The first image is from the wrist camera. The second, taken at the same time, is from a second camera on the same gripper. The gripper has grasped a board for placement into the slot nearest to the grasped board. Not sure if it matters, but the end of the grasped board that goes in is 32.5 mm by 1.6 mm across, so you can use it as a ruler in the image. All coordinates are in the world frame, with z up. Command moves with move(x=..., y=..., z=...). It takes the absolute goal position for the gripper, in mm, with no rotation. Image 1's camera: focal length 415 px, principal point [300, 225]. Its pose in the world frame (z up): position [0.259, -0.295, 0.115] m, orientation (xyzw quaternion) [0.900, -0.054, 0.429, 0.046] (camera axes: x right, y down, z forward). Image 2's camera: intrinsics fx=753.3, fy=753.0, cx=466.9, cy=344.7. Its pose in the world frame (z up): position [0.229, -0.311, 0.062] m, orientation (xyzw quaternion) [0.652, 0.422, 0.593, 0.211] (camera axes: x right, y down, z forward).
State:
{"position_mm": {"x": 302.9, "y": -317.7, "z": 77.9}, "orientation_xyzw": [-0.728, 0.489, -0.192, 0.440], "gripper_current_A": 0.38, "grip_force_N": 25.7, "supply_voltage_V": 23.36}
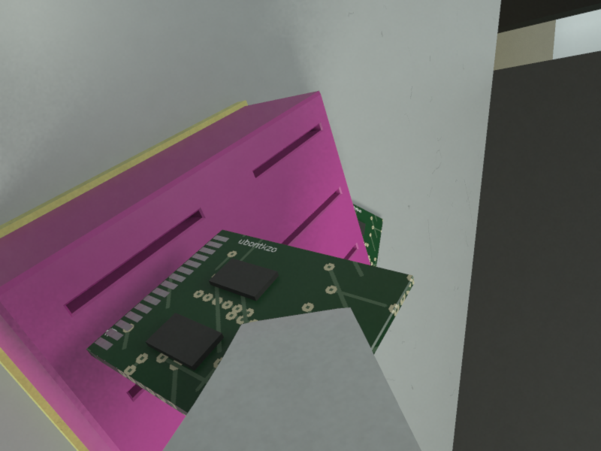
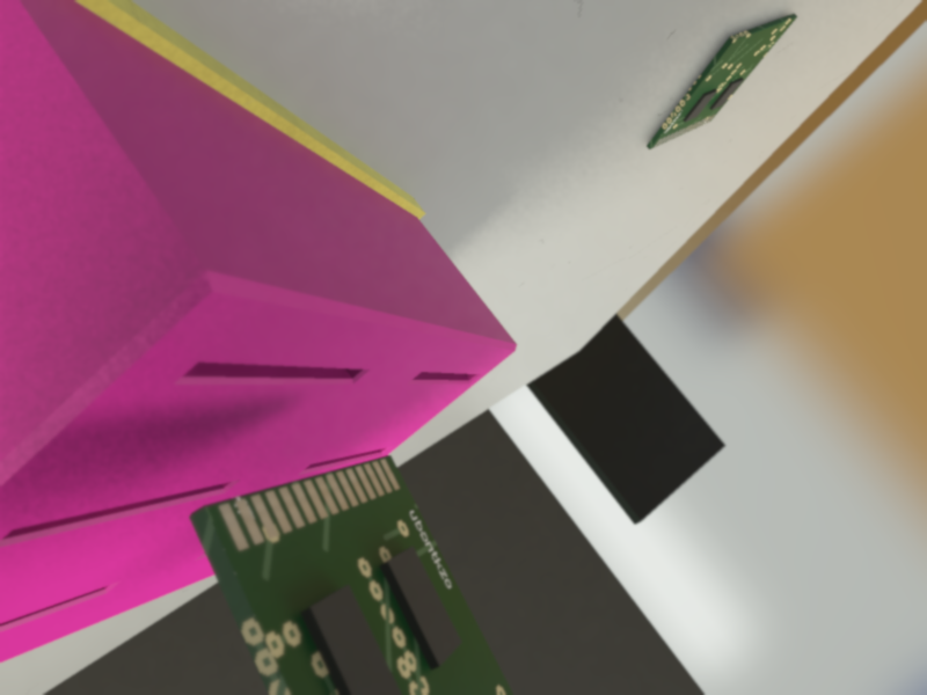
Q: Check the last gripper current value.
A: 0.38 A
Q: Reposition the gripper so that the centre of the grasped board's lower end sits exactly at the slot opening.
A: move(x=305.3, y=-313.7, z=67.9)
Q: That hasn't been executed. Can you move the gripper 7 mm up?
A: move(x=302.9, y=-317.7, z=84.9)
